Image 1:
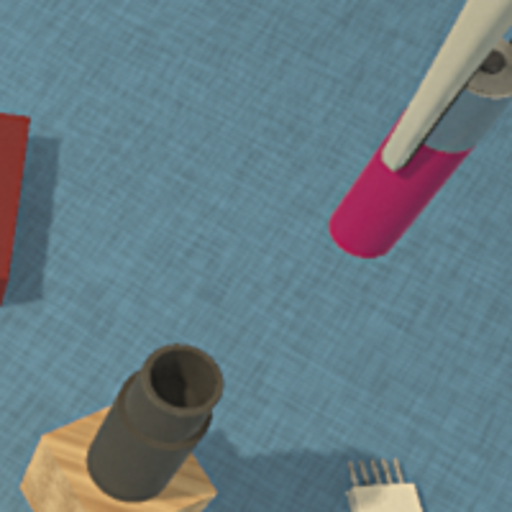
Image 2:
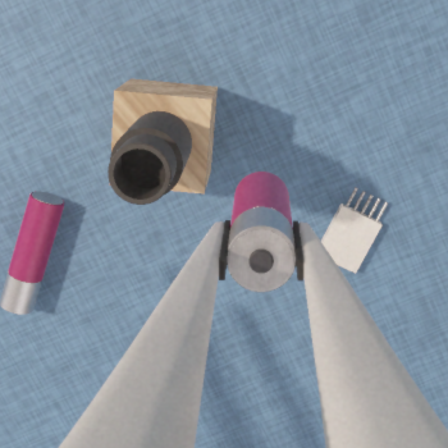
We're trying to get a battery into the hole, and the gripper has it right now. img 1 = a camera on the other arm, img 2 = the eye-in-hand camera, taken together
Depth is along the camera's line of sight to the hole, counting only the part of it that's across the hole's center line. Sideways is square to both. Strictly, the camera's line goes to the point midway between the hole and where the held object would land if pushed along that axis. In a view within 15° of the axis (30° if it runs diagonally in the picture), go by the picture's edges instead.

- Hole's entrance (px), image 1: [183, 378]
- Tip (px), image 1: [361, 231]
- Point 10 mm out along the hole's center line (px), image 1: [196, 358]
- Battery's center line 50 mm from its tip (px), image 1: [488, 63]
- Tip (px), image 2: [261, 197]
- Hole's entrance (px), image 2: [139, 174]
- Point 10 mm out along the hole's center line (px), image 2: [134, 182]
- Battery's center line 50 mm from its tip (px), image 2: [261, 260]
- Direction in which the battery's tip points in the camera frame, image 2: [0.01, -0.25, 0.97]
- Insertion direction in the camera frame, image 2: [0.01, -0.25, 0.97]
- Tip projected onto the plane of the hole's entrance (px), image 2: [261, 171]
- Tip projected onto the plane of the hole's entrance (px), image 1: [304, 307]
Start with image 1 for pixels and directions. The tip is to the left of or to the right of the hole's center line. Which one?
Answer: Right
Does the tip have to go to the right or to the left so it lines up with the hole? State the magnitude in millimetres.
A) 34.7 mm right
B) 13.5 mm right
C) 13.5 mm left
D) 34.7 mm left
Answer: C
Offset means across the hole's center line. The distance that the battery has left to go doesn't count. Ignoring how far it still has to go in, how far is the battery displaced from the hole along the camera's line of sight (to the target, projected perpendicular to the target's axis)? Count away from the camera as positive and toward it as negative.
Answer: +34.3 mm
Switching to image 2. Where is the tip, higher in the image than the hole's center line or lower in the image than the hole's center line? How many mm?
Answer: Higher, 1.0 mm
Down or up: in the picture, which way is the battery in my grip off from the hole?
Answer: up
